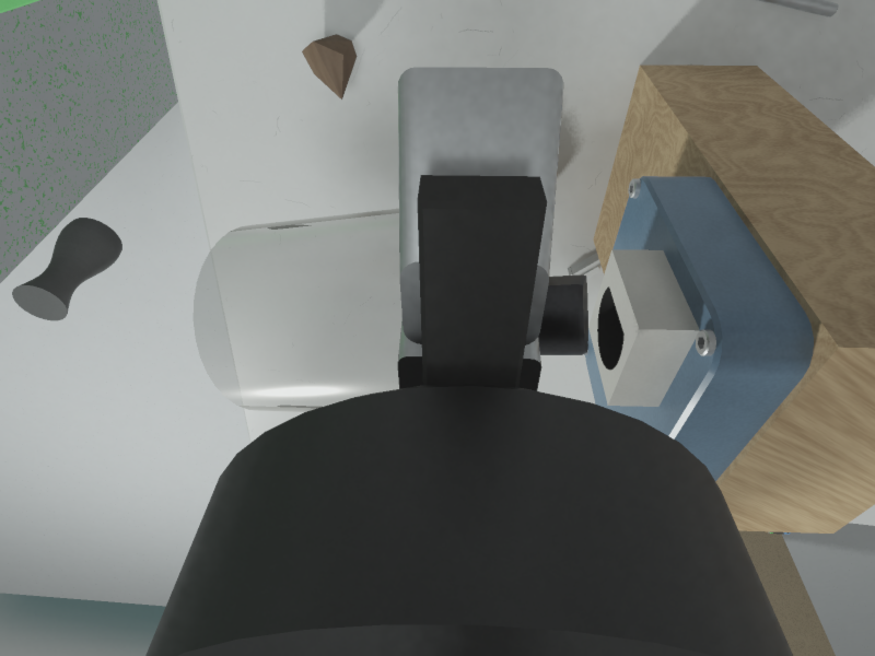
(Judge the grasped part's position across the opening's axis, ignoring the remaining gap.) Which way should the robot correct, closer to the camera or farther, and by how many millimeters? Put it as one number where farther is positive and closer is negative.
+29.4 mm
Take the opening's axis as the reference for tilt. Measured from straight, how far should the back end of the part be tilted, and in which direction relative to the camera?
18°, toward the camera
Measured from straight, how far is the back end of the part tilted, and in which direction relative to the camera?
18°, away from the camera
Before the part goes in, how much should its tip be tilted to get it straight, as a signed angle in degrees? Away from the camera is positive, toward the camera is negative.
+18°
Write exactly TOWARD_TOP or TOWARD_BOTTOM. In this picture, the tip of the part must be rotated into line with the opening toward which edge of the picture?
TOWARD_BOTTOM
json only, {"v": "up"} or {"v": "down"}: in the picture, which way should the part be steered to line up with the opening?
{"v": "down"}
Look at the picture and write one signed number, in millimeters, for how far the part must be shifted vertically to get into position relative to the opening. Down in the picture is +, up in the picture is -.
+5.0 mm
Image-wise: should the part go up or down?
Down
